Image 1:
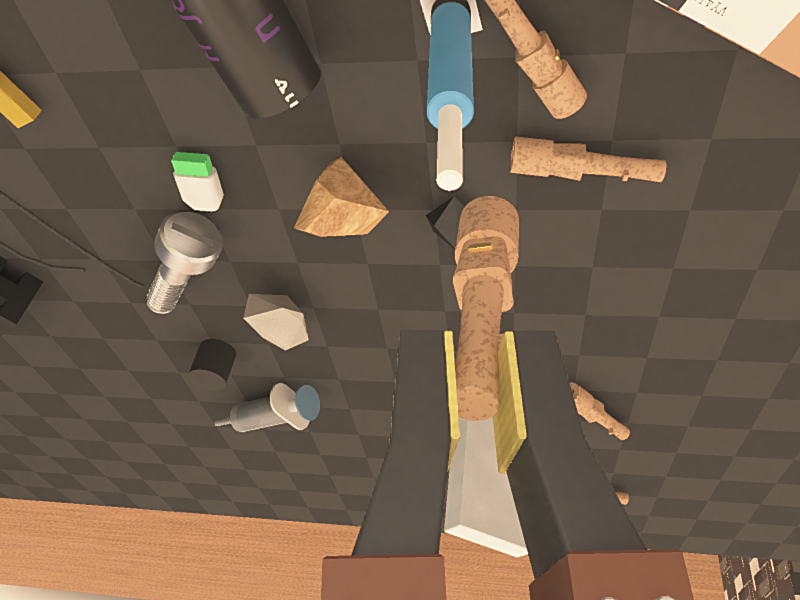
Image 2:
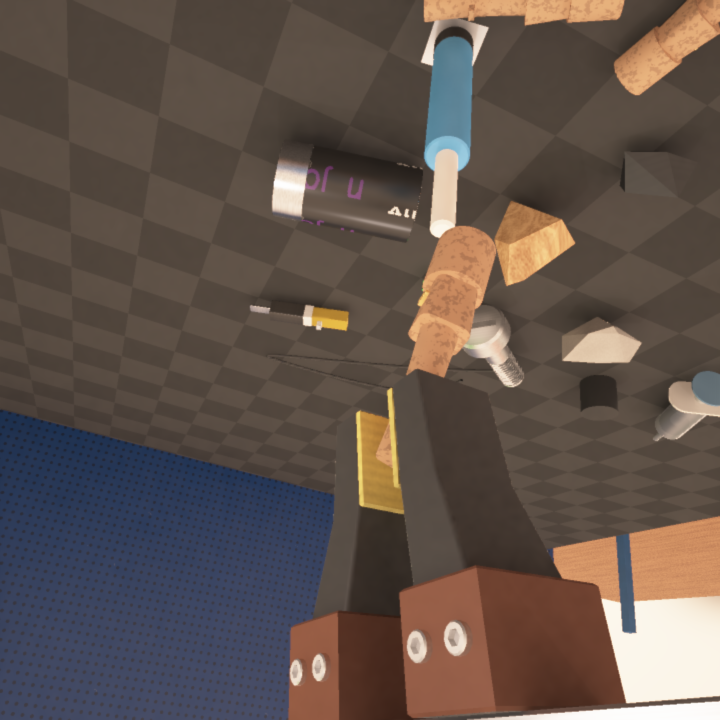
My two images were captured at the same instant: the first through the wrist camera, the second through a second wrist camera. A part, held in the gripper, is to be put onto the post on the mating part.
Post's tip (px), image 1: (449,182)
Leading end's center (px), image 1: (489,221)
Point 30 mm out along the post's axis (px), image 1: (449,265)
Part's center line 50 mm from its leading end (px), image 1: (477,360)
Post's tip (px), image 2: (442,231)
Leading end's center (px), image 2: (467,247)
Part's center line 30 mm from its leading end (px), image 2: (436,340)
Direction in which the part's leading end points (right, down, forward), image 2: [0.32, -0.79, 0.52]
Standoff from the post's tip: 13.5 mm
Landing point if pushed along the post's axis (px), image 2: (468,210)
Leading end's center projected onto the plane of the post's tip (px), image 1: (487,186)
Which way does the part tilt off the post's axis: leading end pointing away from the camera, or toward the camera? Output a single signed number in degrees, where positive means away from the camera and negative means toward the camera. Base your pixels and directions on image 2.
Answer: 2
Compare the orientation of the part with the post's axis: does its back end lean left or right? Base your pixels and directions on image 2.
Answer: Left
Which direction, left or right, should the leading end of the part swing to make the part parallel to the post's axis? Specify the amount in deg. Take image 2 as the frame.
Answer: Left, 12°
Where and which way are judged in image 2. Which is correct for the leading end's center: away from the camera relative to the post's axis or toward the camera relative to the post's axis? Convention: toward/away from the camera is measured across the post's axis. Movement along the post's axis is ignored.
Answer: Toward
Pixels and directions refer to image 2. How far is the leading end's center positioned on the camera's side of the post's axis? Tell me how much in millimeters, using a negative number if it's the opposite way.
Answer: 7.6
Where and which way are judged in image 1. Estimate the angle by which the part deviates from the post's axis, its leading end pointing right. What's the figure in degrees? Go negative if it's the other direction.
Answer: 5
